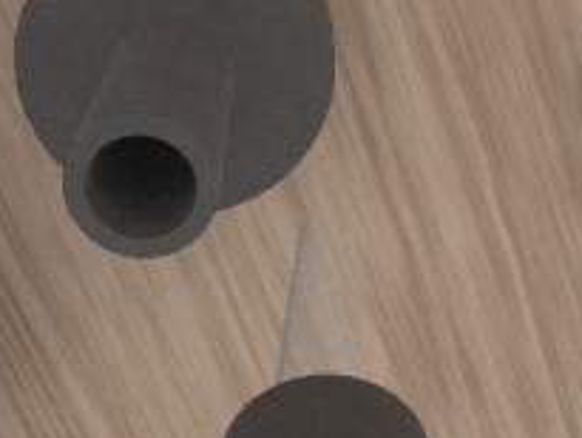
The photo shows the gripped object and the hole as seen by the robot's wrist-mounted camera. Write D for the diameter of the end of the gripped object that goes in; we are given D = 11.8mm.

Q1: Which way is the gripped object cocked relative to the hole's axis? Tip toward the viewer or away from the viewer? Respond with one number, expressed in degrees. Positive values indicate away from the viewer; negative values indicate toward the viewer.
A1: 0
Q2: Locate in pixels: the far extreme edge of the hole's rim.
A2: (136, 238)
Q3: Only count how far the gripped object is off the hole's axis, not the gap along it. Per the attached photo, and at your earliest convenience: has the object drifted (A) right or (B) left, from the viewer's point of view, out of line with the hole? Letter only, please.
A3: A
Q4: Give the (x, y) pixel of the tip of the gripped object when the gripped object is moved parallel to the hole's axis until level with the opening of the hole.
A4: (307, 195)
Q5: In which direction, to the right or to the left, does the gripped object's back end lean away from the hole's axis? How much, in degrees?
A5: right, 1°
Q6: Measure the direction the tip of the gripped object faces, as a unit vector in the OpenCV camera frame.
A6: [-0.01, -0.34, 0.94]
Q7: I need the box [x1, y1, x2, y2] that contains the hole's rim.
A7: [84, 135, 196, 238]
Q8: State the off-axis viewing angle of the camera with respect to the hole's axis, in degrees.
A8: 24°
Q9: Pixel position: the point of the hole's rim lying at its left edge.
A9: (84, 181)
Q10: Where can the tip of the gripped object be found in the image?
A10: (309, 229)
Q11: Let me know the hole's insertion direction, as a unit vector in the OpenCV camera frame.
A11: [0.00, -0.34, 0.94]
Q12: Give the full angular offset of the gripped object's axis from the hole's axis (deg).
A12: 1°
